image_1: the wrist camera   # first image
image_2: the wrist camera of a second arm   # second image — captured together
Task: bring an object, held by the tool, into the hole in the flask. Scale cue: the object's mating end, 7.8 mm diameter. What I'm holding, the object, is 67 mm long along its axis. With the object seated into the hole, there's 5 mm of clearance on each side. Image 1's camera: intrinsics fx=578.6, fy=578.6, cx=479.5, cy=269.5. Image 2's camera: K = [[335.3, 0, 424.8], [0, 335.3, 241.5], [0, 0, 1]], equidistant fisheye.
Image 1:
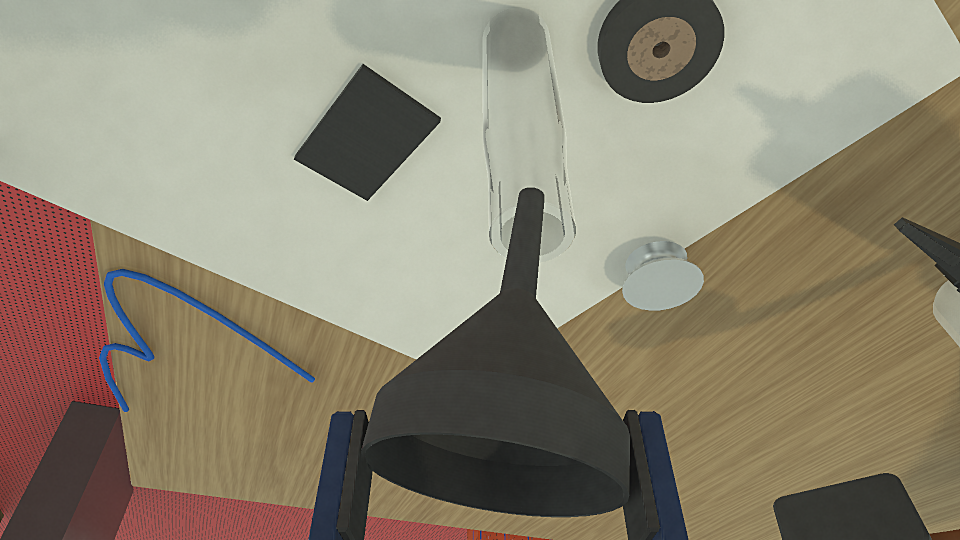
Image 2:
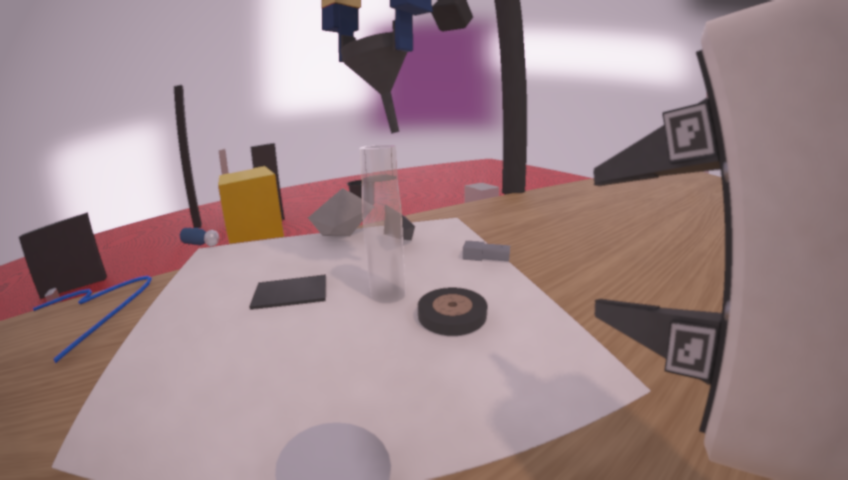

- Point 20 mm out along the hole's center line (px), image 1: (537, 291)

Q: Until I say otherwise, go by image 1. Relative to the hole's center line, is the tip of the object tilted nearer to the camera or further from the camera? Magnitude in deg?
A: 6° nearer
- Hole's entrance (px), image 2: (377, 146)
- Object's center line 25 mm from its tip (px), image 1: (519, 282)
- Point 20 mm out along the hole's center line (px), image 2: (376, 116)
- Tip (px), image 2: (395, 132)
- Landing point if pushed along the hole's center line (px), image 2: (395, 143)
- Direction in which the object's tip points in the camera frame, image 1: [0.15, -0.81, 0.56]
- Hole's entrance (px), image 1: (532, 235)

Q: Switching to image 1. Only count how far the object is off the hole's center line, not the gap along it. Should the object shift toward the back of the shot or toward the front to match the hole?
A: Toward the back
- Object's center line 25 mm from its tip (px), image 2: (387, 98)
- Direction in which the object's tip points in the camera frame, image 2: [0.22, 0.90, 0.37]
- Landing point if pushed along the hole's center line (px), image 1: (529, 175)
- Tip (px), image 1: (531, 196)

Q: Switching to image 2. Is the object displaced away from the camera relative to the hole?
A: Yes

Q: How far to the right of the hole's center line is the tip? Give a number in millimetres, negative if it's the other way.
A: +12
